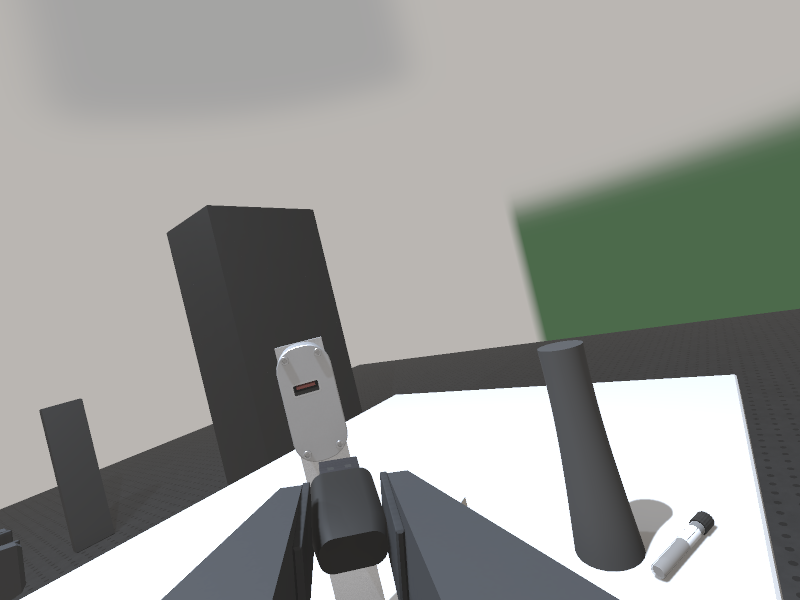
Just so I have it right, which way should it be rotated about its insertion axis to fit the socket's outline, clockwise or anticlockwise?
Anticlockwise
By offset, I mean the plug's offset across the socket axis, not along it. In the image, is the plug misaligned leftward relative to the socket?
No
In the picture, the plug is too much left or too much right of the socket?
Too much right
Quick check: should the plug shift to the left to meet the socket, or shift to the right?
It should shift to the left.
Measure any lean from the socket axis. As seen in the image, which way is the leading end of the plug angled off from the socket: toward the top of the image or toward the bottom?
top
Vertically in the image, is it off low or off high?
Low
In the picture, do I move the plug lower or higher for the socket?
Move it higher in the picture.
